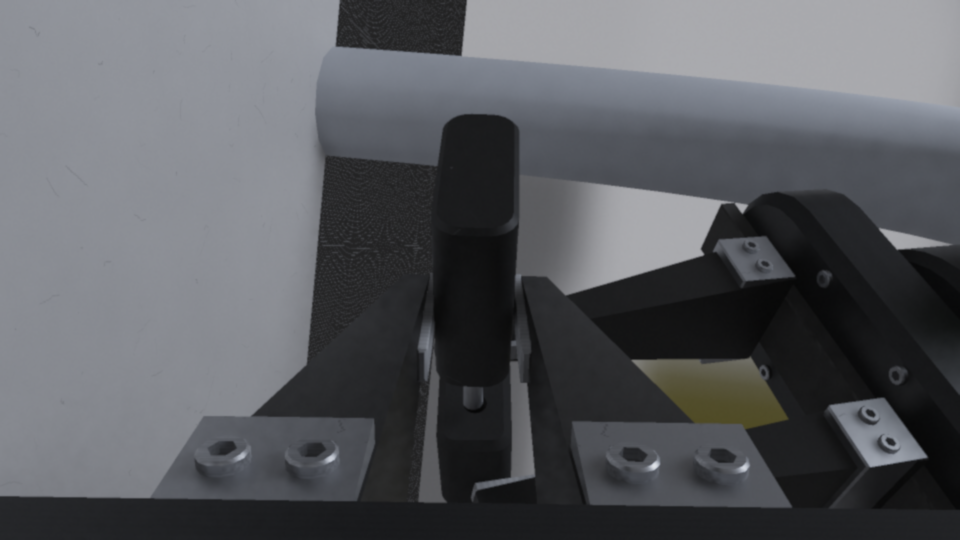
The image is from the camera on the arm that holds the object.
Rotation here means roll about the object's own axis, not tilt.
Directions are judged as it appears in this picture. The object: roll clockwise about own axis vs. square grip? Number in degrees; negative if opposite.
2

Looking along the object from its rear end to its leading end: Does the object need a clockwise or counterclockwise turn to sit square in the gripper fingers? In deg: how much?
Counterclockwise, 2°
